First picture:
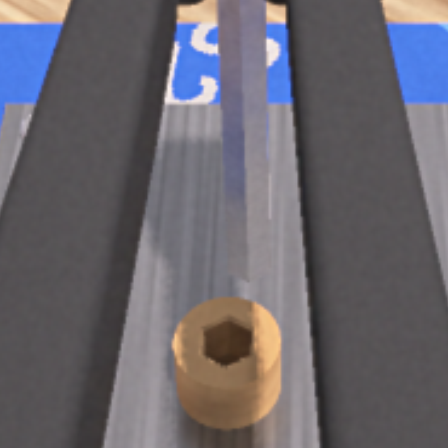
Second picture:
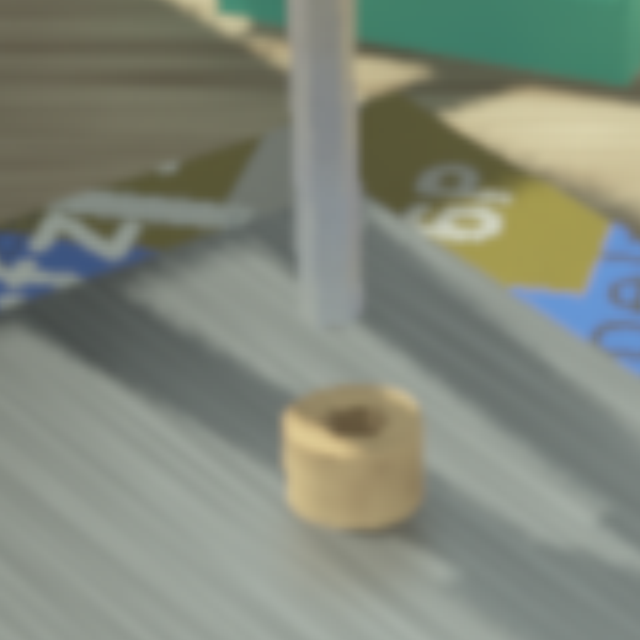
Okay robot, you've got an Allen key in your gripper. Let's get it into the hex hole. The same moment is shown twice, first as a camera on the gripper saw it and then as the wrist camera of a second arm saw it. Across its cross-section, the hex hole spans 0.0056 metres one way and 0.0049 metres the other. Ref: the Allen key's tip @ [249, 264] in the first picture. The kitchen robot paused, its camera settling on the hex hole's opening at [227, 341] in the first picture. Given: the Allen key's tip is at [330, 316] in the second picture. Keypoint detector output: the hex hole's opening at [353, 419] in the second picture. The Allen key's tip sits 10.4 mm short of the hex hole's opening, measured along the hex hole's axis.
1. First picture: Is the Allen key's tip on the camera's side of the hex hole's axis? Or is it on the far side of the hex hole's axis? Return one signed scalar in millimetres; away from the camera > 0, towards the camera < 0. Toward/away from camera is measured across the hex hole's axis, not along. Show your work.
The first picture: tip at [249, 264], hex hole at [227, 341]
The second picture: tip at [330, 316], hex hole at [353, 419]
Let g be the gap along the axis, d the offset away from the first picture's camera, and s the offset to the right in the first picture
s ≈ 2.5 mm
In the first picture it looks 6.8 mm out along the axis: 0.6 g + 0.8 d - 0.01 s = 6.8
In the second picture it looks 7.8 mm out along the axis: 0.86 g - 0.4 d - 0.32 s = 7.8
Solving: g = 10.4 mm, d = 0.8 mm
So: 0.8
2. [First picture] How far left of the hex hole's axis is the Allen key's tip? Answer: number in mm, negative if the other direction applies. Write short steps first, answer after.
Tip at [249, 264], hex hole at [227, 341]
Gap along the axis ≈ 10.4 mm
Pushed straight in, it lands at [251, 333]
Its miss has a component of 25.1 px right
Scale that way ≈ 9.91 px/mm
Offset = 25.1 / 9.91 = 2.5 mm
So: -2.5
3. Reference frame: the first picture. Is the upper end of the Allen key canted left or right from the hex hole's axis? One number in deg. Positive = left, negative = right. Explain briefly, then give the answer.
Tip at [249, 264]
30 mm back along its center line: [242, 34]
If it were straight, that would be at [242, 34]
The difference has a component of 0.0 px left
At about 11.54 px/mm, that's 0.0 / 11.54 = 0.0 mm
Its upper end leans asin(0.0 / 30) = 0° that way
So: 0
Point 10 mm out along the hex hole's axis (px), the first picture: [224, 275]
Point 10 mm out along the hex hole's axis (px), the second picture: [350, 306]
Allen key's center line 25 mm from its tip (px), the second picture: [321, 9]
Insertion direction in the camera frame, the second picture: [0.00, 0.78, 0.62]
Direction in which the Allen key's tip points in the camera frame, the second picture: [0.00, 0.78, 0.62]
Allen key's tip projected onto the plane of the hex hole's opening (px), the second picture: [334, 434]
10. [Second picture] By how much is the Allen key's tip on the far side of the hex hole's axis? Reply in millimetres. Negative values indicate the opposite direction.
-2.2
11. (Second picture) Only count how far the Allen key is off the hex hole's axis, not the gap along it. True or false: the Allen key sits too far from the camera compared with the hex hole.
False
